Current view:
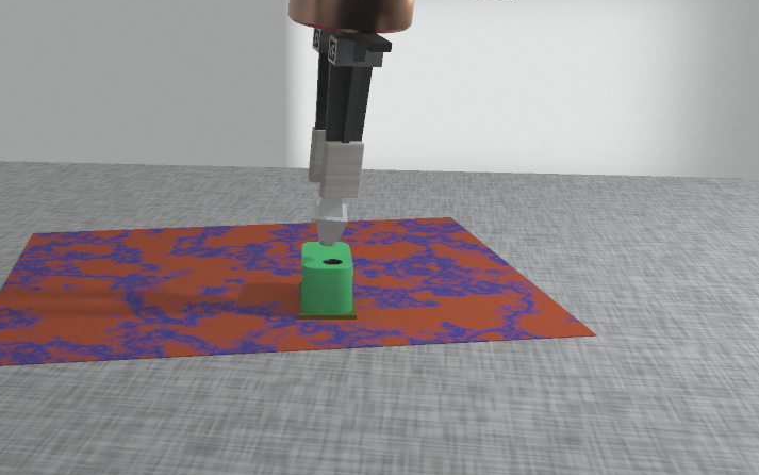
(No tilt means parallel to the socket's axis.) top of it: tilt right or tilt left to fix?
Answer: left

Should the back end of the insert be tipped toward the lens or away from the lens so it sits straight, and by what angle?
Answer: Away from the lens, 7°

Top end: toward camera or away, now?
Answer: toward

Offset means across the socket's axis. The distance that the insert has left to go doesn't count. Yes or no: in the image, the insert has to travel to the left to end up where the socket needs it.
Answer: No

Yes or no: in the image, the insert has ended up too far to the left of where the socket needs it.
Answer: Yes

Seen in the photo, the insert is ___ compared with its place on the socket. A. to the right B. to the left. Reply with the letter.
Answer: B
